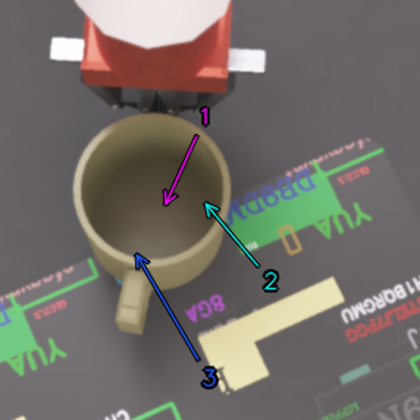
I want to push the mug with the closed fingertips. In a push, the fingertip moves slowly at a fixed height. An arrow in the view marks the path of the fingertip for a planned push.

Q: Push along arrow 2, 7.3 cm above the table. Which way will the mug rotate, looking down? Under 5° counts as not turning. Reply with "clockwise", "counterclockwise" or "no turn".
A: counterclockwise
